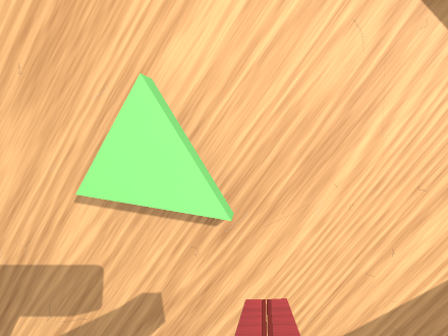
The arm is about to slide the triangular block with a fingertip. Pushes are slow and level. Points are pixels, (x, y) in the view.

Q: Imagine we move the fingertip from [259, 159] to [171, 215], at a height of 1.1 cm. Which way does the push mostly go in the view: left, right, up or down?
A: left

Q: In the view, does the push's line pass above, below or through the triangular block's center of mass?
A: Below it

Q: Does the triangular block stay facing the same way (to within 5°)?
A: No
